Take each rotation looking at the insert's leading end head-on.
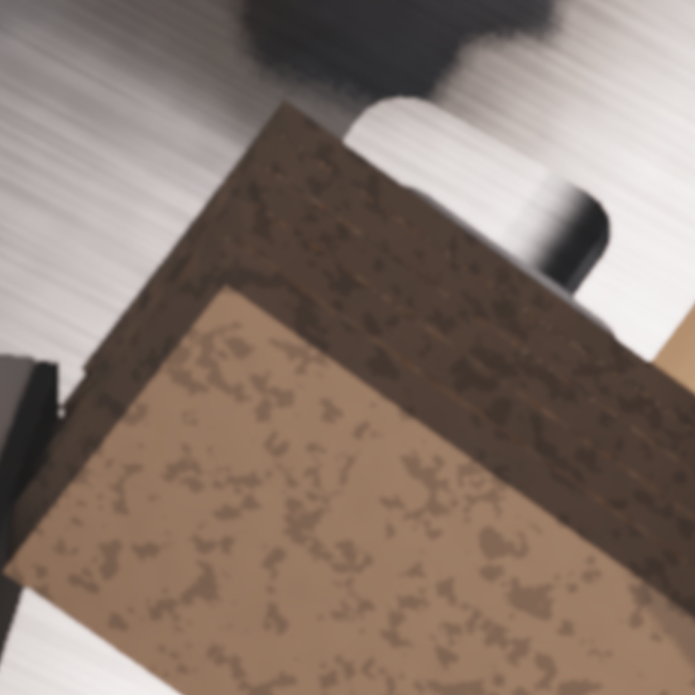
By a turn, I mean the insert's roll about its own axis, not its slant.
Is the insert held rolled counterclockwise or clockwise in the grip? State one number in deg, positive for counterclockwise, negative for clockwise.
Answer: 32
